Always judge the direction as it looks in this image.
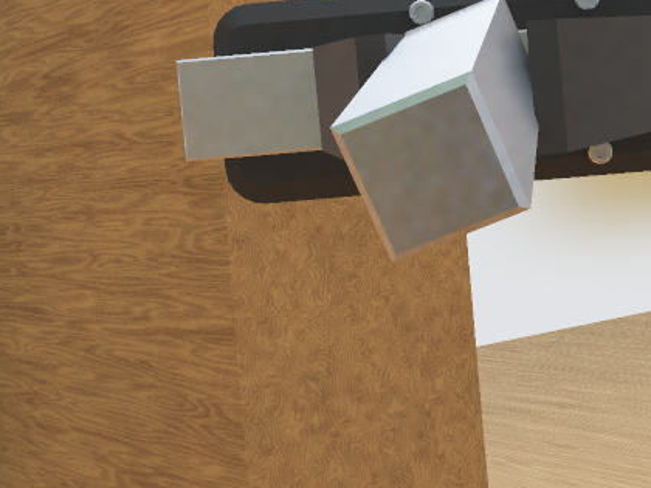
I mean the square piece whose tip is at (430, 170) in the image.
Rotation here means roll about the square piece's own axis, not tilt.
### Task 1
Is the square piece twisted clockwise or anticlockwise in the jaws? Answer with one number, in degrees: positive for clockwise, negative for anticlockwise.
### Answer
-17
